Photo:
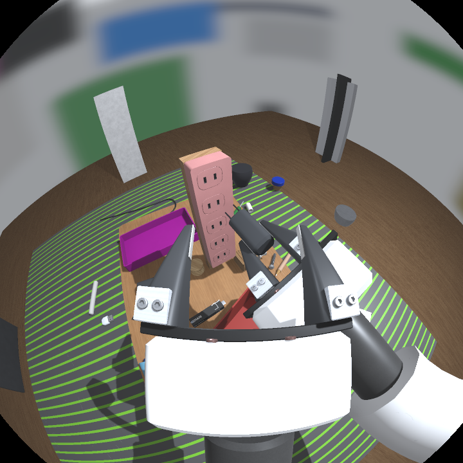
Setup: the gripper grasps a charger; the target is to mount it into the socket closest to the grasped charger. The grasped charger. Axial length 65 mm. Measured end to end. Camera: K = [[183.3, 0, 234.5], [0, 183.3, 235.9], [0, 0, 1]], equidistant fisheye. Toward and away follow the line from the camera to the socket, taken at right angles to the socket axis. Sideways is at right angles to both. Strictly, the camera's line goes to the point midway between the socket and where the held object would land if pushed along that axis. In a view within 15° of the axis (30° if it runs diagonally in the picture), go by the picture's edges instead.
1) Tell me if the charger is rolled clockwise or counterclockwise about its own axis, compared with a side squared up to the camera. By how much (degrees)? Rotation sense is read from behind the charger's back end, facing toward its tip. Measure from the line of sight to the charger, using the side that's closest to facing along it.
Unclear from this view: somewhere between 22° clockwise and 8° counterclockwise. I'd look again from closer, or from another side.
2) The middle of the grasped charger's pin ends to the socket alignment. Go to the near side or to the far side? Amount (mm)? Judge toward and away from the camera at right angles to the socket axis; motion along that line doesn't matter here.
2 mm to the far side
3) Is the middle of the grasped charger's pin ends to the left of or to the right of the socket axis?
right
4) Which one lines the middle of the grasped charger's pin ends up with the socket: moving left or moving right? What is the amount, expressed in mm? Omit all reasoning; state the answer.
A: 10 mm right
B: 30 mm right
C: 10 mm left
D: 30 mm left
C
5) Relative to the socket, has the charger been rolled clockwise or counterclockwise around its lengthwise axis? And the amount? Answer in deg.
Hard to tell from this view: somewhere between 21° counterclockwise and 50° counterclockwise. I'd look again from closer, or from another side.
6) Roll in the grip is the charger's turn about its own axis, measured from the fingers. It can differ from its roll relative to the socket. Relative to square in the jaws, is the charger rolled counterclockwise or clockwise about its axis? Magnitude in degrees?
Hard to tell from this view: somewhere between 24° clockwise and 5° counterclockwise. I'd look again from closer, or from another side.
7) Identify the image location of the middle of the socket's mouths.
(213, 204)
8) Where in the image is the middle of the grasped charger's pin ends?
(230, 209)
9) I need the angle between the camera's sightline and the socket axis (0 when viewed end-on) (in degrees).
45
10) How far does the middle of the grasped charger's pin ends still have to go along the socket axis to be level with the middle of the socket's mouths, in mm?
27 mm
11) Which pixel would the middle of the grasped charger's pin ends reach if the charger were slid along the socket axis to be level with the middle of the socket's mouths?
(218, 197)
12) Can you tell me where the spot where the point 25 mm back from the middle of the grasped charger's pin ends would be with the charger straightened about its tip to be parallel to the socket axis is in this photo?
(242, 222)
